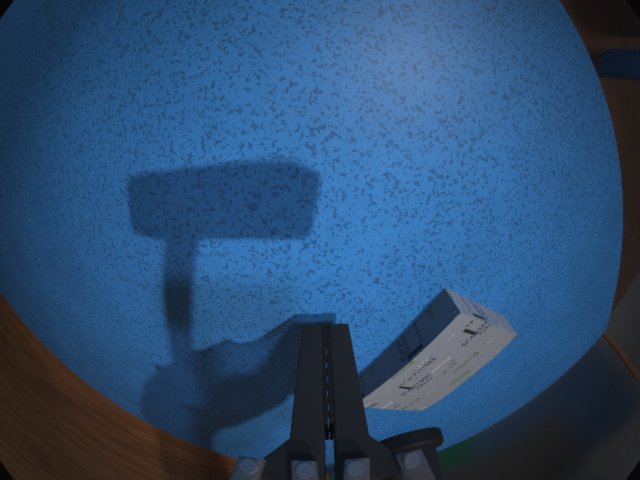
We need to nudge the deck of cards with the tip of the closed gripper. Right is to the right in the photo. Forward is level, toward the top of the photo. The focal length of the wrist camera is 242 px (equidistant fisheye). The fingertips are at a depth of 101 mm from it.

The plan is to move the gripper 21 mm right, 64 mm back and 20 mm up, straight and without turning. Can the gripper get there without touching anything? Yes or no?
Yes
